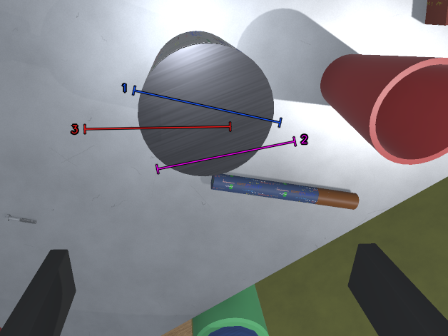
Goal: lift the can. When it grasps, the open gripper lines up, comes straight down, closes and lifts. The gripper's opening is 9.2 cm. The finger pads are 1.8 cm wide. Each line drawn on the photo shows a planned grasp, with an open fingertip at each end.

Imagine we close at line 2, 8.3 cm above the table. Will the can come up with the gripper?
No
